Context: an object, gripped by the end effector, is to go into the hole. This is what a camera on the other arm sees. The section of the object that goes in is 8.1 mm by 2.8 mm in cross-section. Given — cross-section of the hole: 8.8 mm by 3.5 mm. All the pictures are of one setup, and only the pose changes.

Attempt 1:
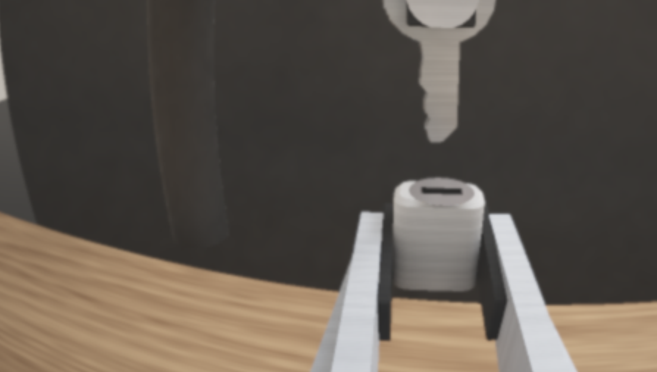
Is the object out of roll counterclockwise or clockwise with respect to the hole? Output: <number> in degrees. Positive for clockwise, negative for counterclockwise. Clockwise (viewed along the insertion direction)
-9
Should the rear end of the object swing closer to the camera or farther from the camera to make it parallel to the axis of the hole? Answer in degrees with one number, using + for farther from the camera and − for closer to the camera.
-3
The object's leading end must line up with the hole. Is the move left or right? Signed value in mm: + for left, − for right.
-2
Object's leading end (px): (435, 139)
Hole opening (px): (441, 191)
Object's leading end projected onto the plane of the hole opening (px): (432, 190)

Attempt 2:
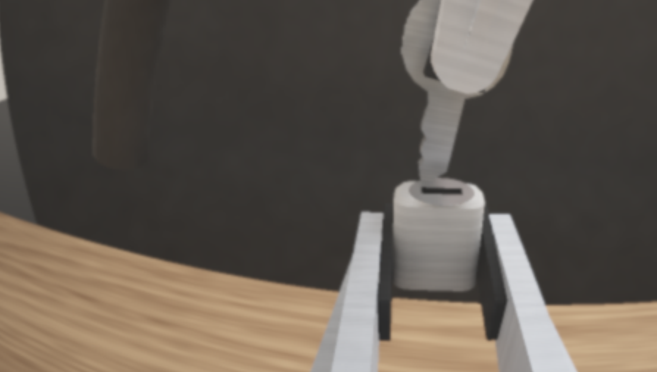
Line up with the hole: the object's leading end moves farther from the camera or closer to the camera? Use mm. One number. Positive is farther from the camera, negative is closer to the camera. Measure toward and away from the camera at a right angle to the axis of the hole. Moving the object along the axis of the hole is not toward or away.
-6
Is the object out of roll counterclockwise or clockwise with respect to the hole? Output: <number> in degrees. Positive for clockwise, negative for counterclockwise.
-4
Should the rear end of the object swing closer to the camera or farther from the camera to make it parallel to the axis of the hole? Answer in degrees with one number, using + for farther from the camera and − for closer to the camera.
1
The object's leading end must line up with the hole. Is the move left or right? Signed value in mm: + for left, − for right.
-4
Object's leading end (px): (425, 177)
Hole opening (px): (441, 191)
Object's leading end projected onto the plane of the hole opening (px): (425, 179)

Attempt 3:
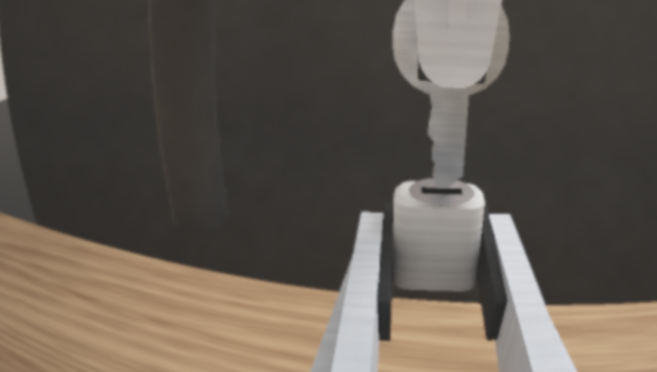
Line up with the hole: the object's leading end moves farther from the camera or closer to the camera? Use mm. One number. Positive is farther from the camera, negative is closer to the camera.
0
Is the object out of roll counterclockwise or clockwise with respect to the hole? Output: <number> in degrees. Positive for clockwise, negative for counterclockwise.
0
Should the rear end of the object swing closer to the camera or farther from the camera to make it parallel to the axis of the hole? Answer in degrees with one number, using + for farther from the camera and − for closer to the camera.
0
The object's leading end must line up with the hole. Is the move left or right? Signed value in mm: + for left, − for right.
0
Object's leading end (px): (442, 185)
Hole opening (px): (441, 191)
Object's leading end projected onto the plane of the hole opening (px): (441, 191)

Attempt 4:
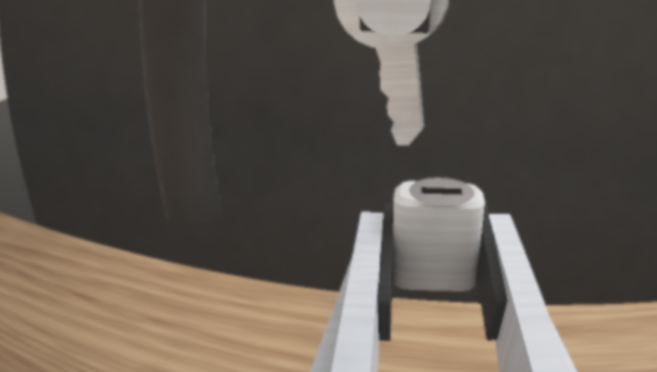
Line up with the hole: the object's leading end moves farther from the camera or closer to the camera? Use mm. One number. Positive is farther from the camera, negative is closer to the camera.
0
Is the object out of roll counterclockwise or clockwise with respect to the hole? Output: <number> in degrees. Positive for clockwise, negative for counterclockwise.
10
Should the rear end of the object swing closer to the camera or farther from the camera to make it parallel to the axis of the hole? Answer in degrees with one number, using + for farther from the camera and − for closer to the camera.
-1
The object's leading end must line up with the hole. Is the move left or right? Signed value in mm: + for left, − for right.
-8
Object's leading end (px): (404, 142)
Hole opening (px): (441, 191)
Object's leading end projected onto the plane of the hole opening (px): (403, 189)

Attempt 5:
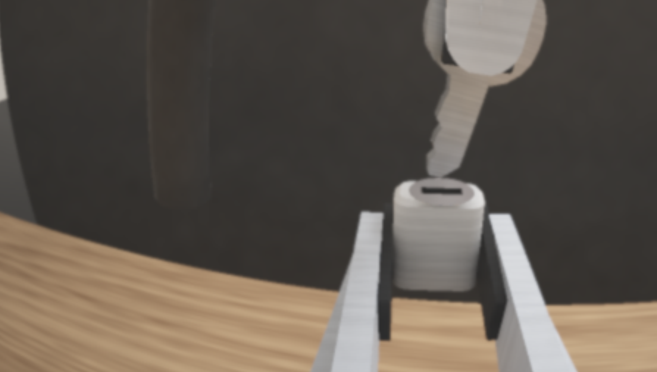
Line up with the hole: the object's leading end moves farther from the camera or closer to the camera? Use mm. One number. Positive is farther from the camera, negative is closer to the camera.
5
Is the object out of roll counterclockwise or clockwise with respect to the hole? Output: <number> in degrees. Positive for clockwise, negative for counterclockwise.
-10
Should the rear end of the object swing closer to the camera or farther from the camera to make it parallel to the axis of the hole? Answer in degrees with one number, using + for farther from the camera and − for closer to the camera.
-1
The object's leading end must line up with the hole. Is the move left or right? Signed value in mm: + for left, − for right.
-2
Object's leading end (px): (434, 173)
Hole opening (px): (441, 191)
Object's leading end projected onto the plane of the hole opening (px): (432, 200)
